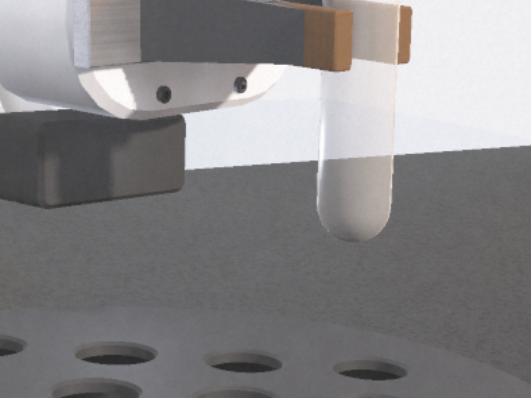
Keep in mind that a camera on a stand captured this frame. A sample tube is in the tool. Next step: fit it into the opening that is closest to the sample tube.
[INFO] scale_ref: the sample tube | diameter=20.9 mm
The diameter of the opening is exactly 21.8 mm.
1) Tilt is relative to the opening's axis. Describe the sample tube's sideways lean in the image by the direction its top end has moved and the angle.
Left, 2°
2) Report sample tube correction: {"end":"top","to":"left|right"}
{"end":"top","to":"right"}
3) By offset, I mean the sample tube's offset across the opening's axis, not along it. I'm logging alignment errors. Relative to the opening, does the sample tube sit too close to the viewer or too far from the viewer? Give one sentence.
It sits too far from the viewer.
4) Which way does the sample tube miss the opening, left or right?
left
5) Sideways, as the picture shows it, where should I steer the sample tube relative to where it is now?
Further right
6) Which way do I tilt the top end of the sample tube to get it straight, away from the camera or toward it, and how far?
Away from the camera, 2 degrees
